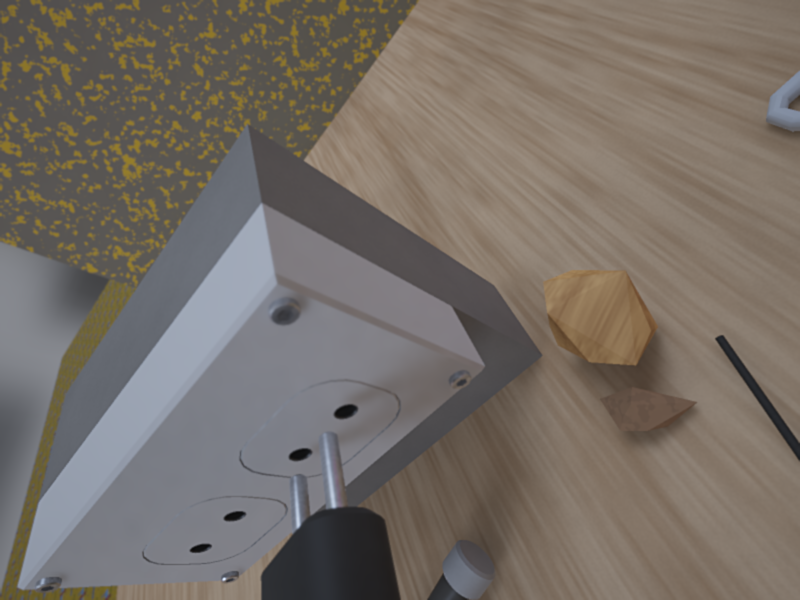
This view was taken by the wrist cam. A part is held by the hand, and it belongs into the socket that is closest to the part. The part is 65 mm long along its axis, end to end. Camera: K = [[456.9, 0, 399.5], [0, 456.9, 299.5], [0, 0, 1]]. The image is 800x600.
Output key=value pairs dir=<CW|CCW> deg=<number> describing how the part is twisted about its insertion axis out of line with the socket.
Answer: dir=CCW deg=15
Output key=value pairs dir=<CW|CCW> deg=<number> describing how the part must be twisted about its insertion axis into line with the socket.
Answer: dir=CW deg=15
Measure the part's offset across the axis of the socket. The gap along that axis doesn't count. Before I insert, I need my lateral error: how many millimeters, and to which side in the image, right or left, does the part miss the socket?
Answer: 3.5 mm, left
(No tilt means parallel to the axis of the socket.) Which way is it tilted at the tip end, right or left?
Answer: right
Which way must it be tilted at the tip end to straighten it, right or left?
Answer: left
